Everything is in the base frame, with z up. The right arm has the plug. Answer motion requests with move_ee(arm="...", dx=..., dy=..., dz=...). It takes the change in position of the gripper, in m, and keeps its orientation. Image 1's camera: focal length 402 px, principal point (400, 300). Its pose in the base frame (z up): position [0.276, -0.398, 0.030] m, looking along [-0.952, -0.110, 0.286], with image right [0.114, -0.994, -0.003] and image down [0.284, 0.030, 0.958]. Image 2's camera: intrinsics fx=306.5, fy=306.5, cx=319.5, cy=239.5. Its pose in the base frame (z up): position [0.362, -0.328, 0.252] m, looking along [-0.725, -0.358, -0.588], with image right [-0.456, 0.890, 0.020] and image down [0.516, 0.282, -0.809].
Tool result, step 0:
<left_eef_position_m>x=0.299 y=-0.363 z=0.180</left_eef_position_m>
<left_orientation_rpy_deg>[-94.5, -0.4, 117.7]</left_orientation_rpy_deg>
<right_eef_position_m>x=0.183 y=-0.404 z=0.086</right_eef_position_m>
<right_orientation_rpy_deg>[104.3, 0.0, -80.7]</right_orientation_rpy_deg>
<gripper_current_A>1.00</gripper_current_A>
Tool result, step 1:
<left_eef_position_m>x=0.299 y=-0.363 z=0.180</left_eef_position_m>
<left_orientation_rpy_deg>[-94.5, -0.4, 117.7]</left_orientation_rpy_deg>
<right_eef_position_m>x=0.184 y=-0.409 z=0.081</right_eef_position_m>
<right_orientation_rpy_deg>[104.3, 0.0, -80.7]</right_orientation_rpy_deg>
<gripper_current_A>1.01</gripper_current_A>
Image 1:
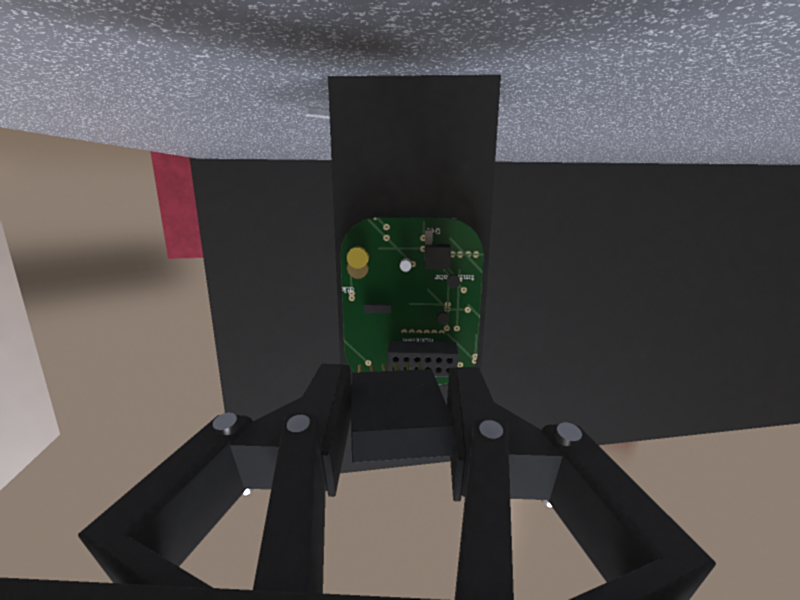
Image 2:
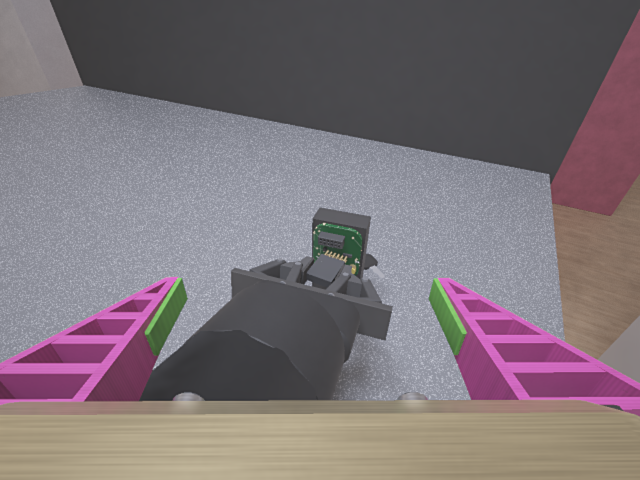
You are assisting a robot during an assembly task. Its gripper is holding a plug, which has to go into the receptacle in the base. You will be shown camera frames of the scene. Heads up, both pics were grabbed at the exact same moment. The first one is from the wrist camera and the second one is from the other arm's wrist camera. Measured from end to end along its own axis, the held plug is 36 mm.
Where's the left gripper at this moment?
x=0.299 y=-0.363 z=0.180
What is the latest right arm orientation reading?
[104.3, 0.0, -80.7]
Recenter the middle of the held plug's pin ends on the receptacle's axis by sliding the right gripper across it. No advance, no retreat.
move_ee(arm="right", dx=0.002, dy=-0.010, dz=0.003)
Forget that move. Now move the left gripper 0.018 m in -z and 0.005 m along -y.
move_ee(arm="left", dx=0.000, dy=-0.005, dz=-0.018)
